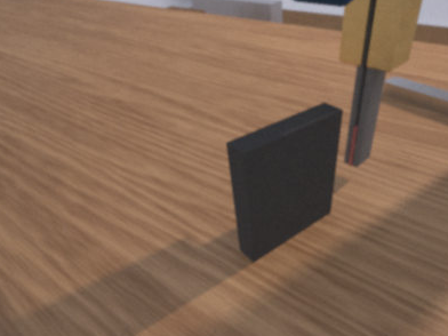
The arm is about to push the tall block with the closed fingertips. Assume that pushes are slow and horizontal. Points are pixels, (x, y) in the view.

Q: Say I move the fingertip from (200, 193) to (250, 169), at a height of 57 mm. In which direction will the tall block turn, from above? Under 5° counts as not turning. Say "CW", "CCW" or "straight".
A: straight

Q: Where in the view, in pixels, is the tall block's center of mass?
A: (288, 184)

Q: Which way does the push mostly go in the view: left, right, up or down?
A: right
